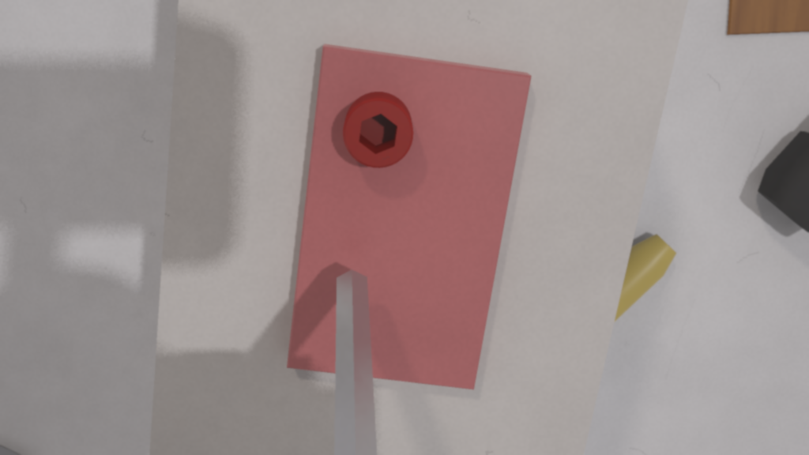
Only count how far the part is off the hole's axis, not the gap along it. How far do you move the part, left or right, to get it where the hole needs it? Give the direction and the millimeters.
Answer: 2.4 mm right
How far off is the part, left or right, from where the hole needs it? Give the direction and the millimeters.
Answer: 2.4 mm left
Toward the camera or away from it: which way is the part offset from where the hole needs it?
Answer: Away
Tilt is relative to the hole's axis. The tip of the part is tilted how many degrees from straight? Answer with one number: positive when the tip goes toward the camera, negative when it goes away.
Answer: +7.0°
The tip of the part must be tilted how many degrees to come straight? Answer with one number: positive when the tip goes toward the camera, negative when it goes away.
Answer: -7.0°
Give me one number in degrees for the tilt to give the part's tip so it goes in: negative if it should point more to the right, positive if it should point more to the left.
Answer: -3.0°
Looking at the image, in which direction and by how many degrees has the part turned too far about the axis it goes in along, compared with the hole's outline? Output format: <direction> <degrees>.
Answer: counterclockwise 8.2
